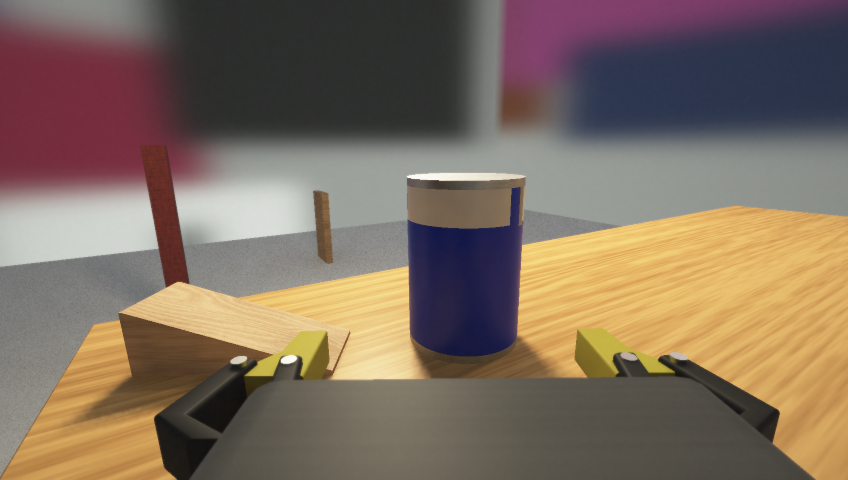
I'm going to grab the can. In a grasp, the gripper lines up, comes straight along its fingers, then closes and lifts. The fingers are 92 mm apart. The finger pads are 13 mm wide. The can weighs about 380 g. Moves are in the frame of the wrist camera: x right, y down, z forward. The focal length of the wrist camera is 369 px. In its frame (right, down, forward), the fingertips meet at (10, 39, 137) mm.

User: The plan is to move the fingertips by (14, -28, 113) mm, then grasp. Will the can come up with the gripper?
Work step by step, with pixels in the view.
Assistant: Open fingertips: (392, 256) and (528, 255)
Their height above the table: 56 mm
Way in: clear.
The fingers overlap it by 41 mm from their tips.
Width at the pads: 73 mm
Once gripped, the pads press on it head-on.
Weight: about 380 g
Center of mass: (463, 259)
The pads can hold that.
Answer: Yes.
